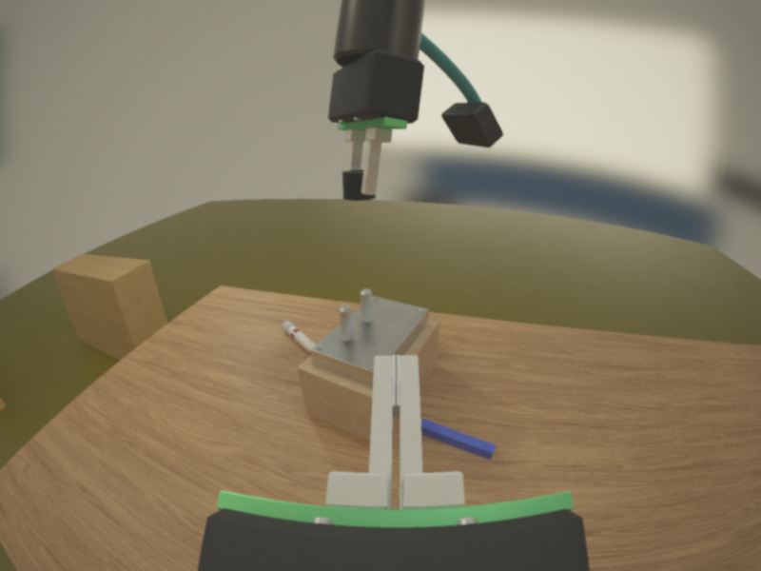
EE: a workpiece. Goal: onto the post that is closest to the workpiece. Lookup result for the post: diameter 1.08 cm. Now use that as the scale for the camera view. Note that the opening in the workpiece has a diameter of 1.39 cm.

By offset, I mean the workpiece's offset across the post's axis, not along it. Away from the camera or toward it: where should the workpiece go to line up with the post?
Toward it

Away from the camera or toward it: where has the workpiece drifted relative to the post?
Away from it

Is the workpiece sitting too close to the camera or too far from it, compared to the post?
Too far

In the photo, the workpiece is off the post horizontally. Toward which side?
The left side

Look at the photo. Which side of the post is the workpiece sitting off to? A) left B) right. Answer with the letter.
A
